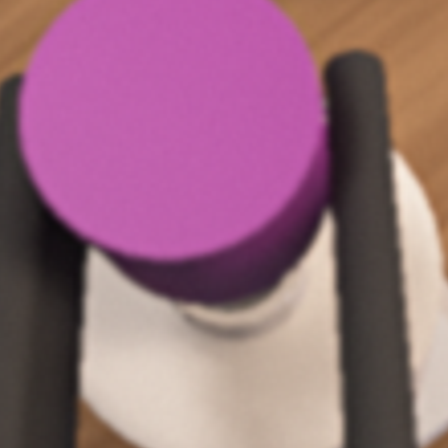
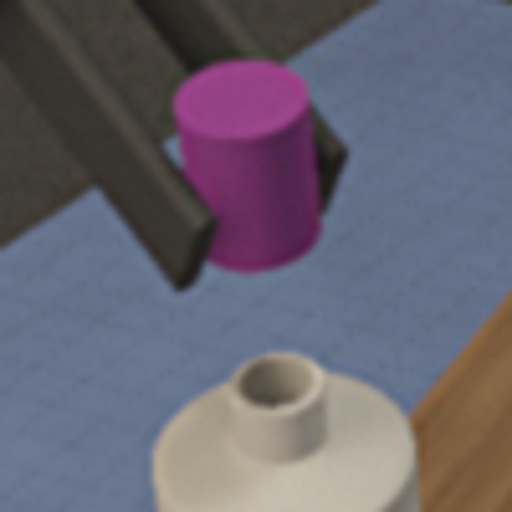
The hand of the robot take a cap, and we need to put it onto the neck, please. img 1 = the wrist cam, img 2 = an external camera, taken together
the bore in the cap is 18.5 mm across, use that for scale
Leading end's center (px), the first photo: (206, 183)
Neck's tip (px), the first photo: (228, 250)
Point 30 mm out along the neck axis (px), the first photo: (200, 194)
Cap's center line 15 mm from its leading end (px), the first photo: (188, 148)
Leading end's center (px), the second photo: (256, 233)
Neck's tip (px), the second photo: (276, 382)
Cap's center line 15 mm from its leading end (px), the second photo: (248, 163)
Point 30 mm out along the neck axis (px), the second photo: (263, 249)
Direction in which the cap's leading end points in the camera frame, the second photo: [0.03, 0.82, 0.57]
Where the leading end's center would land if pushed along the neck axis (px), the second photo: (272, 385)
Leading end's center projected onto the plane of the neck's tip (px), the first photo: (237, 249)
